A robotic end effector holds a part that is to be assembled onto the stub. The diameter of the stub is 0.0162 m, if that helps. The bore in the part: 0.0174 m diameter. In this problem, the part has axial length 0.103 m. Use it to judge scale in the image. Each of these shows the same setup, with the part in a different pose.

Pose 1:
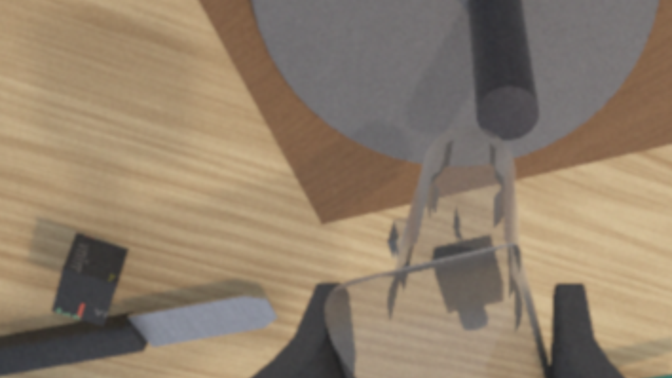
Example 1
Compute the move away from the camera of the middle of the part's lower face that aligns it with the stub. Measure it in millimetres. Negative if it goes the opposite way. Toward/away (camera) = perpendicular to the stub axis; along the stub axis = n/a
-2.0
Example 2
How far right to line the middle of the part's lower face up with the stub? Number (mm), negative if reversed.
10.8
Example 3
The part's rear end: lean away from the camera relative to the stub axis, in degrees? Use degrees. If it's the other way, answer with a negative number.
-20.0
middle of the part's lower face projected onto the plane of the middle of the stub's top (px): [466, 125]

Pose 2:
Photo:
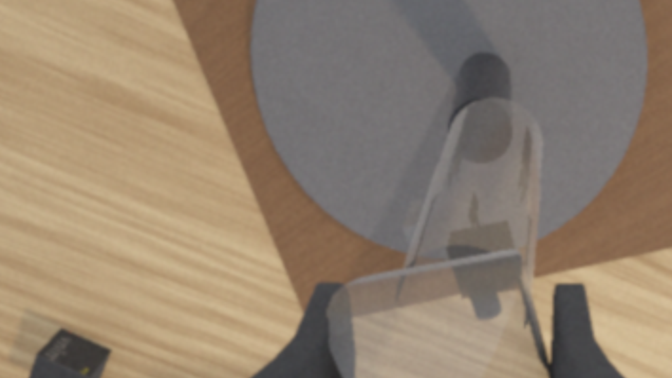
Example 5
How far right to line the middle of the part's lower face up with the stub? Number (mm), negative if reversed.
-3.8
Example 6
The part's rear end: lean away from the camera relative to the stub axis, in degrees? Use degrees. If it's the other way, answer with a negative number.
5.8
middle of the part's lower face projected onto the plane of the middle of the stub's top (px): [495, 132]

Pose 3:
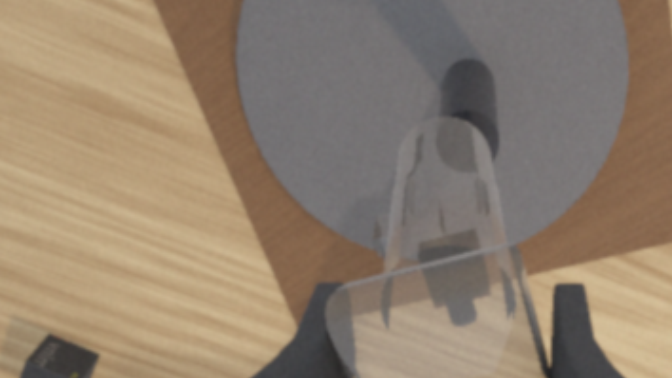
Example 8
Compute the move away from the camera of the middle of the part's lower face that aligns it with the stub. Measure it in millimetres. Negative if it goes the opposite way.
-1.4
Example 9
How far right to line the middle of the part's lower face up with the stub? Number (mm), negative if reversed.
5.4
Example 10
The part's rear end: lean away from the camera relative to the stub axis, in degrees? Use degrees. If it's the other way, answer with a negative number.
0.9
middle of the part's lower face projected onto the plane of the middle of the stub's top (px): [446, 146]

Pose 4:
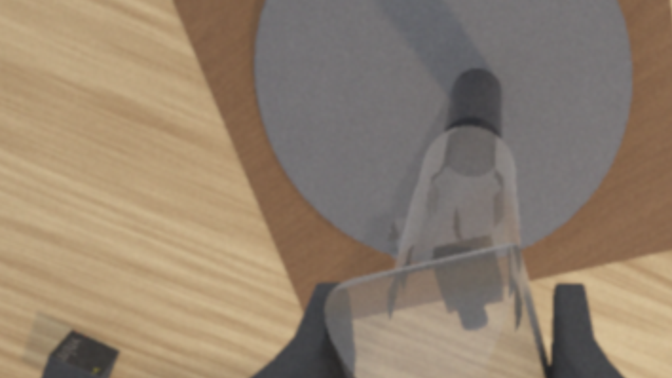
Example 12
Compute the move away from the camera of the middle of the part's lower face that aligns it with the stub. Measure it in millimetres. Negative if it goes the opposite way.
0.0
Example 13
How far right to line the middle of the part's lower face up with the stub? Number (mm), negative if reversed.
0.0
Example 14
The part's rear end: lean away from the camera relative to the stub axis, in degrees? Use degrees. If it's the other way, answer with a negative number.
0.0
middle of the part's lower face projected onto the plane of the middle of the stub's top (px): [471, 147]

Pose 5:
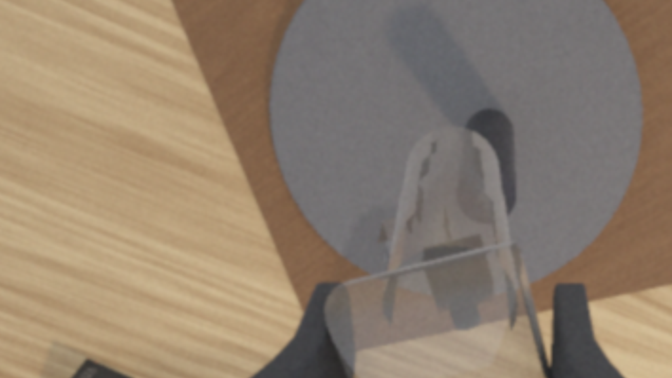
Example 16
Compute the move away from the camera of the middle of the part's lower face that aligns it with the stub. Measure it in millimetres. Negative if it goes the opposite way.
11.4
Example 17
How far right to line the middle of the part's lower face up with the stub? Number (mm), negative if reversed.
9.0
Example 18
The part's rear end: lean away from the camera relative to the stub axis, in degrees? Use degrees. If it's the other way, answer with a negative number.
-0.6
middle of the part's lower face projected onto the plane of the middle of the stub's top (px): [456, 150]

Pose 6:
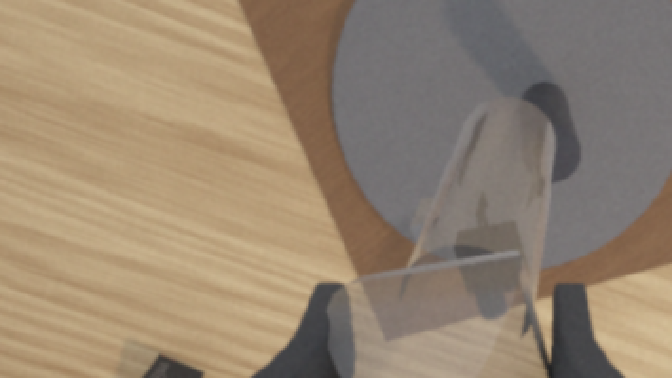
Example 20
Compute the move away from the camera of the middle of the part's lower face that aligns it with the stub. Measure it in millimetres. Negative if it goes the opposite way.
13.7
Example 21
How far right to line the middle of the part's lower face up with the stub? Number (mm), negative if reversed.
10.8
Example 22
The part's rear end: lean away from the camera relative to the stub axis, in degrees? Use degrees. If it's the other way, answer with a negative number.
6.2
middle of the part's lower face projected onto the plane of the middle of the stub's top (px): [507, 110]
